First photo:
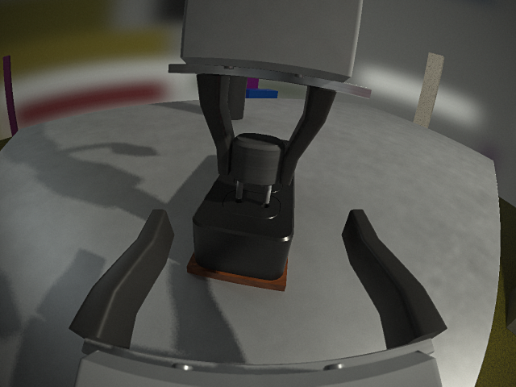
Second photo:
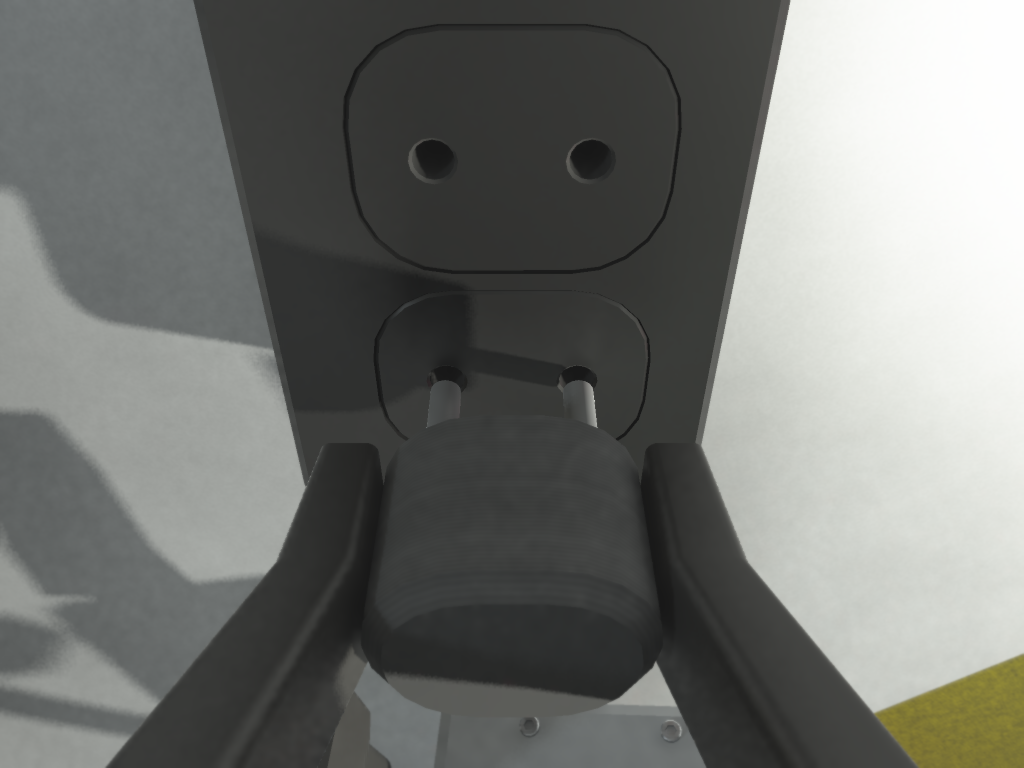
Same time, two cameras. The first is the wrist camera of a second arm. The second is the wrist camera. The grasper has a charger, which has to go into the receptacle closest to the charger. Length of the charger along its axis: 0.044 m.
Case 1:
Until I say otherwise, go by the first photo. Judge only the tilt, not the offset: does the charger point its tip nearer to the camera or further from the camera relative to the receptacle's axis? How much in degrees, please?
0°
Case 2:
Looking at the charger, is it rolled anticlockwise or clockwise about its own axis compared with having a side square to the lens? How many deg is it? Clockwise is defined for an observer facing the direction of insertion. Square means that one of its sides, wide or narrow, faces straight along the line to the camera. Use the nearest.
clockwise, 5°
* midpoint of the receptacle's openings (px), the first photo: [251, 203]
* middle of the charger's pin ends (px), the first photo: [252, 200]
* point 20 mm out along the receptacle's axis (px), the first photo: [254, 177]
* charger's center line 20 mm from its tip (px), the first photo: [255, 174]
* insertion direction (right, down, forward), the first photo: [-0.11, 0.86, 0.51]
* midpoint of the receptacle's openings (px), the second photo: [512, 381]
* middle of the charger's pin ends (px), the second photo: [512, 389]
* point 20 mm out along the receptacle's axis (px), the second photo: [512, 481]
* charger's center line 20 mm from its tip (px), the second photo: [512, 492]
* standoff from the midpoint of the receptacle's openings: 2.2 mm
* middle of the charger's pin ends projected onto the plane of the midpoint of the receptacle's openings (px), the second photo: [511, 379]
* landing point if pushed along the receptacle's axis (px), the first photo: [252, 203]
